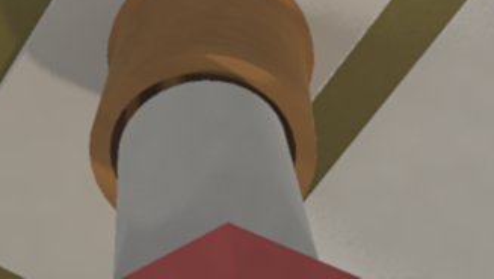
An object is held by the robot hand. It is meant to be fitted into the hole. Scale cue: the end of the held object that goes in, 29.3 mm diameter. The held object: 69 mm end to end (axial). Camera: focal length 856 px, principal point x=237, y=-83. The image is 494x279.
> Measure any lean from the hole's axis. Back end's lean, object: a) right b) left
a
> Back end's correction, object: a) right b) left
b
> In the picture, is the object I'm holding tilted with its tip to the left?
Yes
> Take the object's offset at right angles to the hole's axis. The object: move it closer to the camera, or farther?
Farther
